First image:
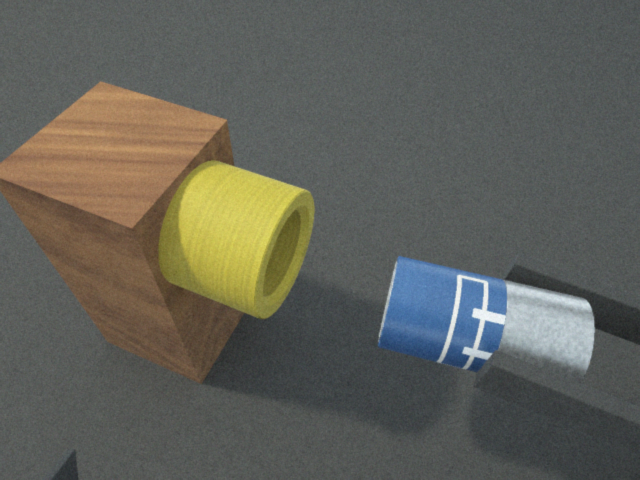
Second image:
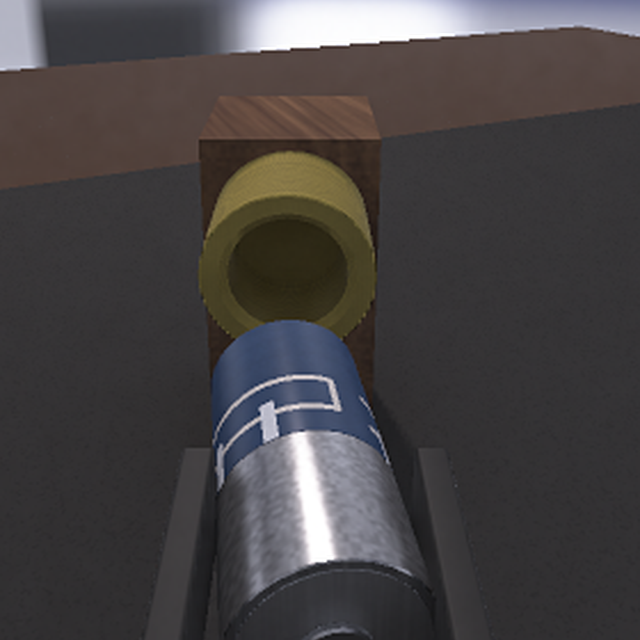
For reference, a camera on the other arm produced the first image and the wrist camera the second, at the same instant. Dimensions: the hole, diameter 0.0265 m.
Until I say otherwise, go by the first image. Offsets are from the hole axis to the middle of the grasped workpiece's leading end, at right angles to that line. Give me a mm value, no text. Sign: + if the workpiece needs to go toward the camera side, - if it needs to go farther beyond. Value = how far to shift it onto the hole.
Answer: 4
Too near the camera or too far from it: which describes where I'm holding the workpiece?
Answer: Too far from it.
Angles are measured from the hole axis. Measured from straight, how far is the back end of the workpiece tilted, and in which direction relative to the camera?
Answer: 5°, away from the camera
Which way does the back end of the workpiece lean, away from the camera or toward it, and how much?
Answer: Away from the camera, 5 degrees.
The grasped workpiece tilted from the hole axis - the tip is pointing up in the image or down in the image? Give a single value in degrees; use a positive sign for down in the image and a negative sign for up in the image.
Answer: 7
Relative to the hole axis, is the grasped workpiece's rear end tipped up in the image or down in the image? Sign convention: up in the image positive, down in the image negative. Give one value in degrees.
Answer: 7
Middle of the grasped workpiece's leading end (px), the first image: [387, 300]
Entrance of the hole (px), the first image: [287, 255]
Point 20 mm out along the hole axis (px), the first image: [352, 279]
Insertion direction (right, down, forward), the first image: [-0.92, -0.32, 0.23]
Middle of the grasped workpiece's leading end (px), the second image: [284, 382]
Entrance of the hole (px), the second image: [287, 278]
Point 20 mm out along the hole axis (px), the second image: [285, 328]
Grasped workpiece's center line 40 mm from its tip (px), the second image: [320, 574]
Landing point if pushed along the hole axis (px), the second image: [288, 297]
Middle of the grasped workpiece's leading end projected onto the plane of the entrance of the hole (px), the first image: [288, 264]
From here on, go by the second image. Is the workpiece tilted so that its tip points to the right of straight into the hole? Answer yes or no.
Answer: no
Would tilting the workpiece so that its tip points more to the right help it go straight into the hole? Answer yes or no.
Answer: yes
